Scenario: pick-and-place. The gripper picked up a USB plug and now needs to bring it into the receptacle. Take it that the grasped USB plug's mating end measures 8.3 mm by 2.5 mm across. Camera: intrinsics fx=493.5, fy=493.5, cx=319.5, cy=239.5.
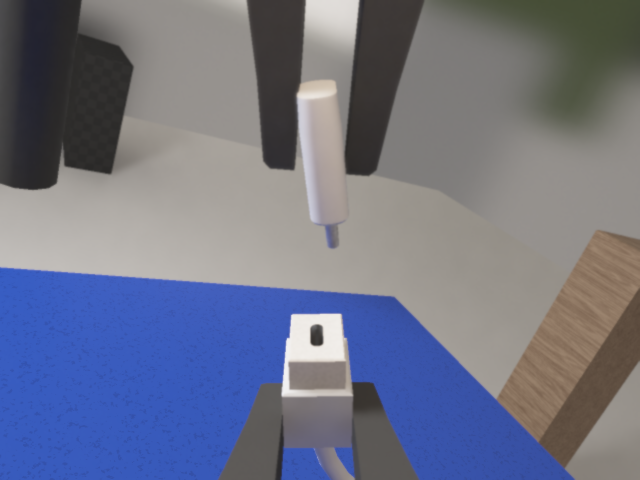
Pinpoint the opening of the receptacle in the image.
[316, 334]
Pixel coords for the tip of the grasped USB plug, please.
[332, 239]
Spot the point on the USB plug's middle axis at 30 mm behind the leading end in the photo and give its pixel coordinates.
[317, 94]
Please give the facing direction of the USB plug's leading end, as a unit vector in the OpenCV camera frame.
[0.10, 0.87, 0.49]
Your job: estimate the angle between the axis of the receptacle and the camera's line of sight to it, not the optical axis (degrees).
55 deg
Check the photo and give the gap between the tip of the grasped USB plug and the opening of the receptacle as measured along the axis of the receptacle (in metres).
0.0238 m
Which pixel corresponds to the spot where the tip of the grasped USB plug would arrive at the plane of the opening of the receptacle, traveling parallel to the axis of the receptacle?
[332, 333]
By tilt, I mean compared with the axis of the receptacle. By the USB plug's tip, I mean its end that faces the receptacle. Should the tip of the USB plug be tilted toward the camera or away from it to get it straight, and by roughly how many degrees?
Toward the camera, 6°
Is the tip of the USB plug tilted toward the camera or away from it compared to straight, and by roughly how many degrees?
Away from the camera, 6°
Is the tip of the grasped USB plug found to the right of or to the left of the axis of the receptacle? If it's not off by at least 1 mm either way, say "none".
Right
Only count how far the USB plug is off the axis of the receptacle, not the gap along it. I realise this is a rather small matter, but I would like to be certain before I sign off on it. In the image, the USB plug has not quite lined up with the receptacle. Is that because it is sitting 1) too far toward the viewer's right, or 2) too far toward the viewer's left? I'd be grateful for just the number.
1
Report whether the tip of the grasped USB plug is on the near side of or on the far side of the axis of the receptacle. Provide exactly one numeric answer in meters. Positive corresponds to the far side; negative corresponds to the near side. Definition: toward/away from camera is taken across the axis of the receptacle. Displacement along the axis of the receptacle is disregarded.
0.0004
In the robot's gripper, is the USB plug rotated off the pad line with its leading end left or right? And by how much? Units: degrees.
Right, 11 deg
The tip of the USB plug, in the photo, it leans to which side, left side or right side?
right
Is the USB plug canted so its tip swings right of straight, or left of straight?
Right
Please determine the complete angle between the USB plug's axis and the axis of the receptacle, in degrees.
8 deg
